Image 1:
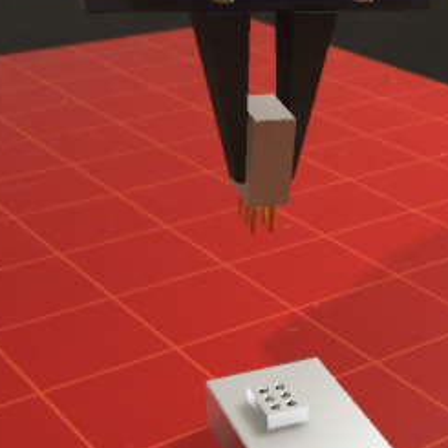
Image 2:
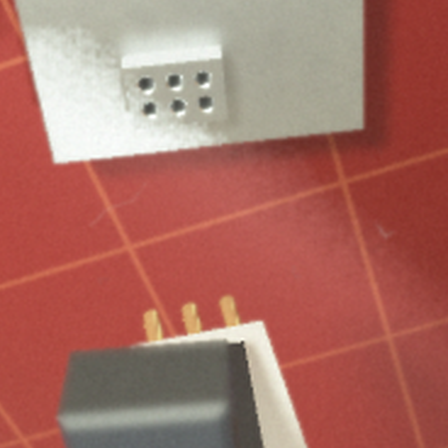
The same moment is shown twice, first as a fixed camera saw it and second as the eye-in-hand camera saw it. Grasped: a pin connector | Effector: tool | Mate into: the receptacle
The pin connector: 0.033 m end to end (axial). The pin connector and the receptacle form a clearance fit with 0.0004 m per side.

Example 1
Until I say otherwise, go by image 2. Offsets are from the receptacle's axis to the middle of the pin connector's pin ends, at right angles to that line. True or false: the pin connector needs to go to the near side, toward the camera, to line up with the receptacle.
True

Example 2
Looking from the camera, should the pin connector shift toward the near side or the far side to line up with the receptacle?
Near side
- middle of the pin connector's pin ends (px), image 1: (256, 222)
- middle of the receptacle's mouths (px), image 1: (277, 396)
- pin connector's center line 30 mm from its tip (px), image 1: (263, 117)
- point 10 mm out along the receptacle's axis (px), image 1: (276, 367)
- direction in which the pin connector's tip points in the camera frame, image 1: [-0.13, 0.83, 0.55]
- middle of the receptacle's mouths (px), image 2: (176, 94)
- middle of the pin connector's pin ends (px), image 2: (191, 324)
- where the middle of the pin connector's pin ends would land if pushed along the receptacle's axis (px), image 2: (178, 113)
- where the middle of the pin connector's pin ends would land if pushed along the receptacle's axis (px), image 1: (264, 399)
